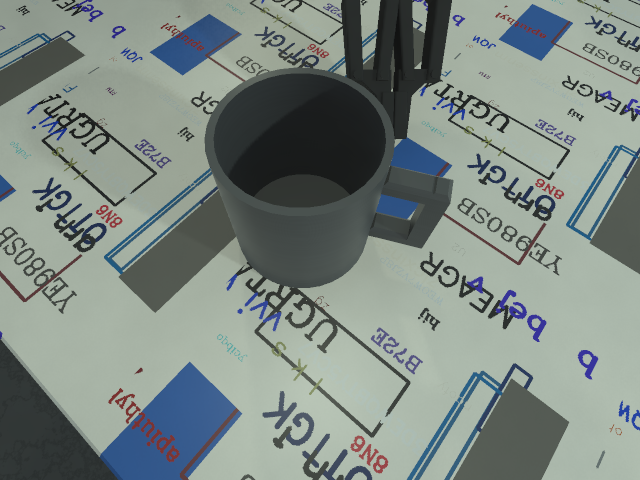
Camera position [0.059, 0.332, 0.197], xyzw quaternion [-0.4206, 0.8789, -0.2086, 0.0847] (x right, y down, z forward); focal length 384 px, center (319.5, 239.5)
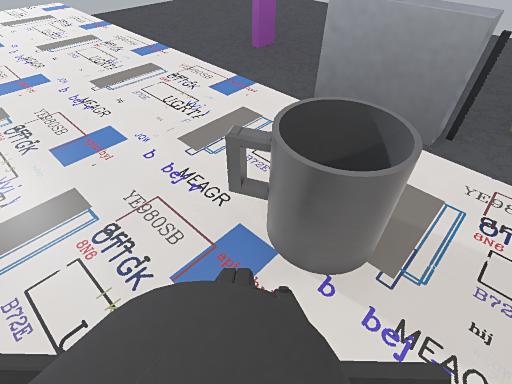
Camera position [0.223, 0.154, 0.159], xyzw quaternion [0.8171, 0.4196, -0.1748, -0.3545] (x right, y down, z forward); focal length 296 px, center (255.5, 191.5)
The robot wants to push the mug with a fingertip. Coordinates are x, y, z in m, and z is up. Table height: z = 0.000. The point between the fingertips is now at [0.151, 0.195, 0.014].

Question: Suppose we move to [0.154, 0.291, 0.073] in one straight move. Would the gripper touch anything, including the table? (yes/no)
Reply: yes

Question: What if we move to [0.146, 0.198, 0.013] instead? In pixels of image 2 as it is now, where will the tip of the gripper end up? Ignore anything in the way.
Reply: [235, 274]

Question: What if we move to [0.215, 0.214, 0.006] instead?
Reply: [348, 372]
